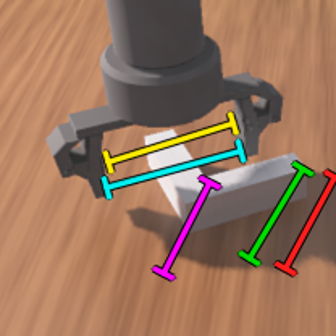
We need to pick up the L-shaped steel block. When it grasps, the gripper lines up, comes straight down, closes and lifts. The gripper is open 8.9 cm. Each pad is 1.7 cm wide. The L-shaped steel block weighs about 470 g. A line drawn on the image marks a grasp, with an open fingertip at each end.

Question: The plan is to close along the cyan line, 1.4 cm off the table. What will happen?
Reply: It's held firmly, and lifts cleanly.
